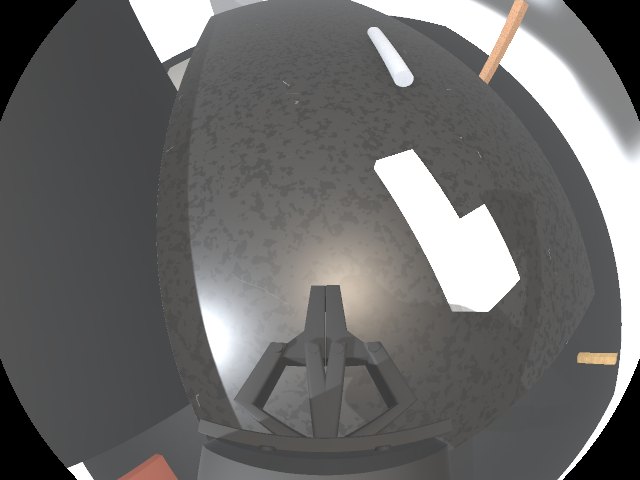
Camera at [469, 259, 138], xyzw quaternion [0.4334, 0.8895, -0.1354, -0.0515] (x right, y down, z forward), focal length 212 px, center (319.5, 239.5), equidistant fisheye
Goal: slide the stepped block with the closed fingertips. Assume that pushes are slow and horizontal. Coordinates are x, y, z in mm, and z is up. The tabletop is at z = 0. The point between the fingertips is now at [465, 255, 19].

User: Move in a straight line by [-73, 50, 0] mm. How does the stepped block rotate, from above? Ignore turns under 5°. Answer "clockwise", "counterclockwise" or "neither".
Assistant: neither

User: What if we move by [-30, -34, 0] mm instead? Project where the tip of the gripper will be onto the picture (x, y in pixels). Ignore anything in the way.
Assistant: [312, 217]
